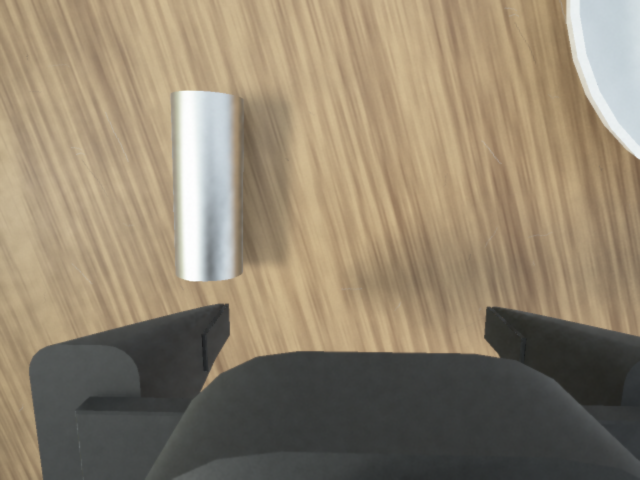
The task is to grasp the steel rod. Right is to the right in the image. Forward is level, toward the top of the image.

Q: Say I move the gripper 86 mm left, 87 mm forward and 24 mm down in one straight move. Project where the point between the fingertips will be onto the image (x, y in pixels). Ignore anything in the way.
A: (144, 93)

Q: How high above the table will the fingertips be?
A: 26 mm

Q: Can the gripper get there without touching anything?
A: Yes

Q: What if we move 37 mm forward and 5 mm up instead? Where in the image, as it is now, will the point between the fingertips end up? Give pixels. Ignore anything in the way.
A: (358, 226)

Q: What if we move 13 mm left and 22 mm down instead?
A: (323, 301)

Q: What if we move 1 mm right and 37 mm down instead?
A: (354, 291)

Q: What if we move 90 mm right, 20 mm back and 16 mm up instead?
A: (619, 394)

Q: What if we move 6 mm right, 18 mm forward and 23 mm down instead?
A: (367, 260)
